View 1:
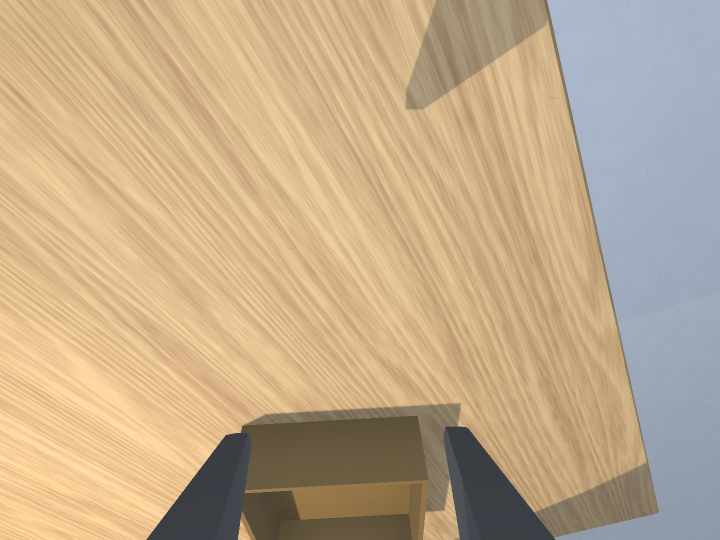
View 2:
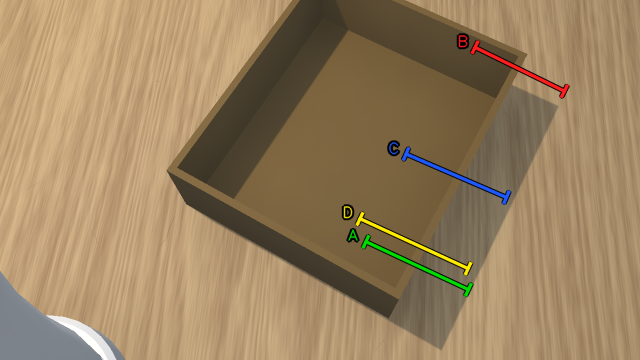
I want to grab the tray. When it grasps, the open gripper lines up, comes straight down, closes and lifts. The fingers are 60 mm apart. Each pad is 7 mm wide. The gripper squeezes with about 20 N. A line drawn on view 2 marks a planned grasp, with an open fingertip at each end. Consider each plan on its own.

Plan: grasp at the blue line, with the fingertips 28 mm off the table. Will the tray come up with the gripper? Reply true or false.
true

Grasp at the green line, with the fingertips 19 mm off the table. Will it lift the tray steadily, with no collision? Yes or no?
Yes

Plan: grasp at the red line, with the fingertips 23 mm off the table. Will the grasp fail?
Yes
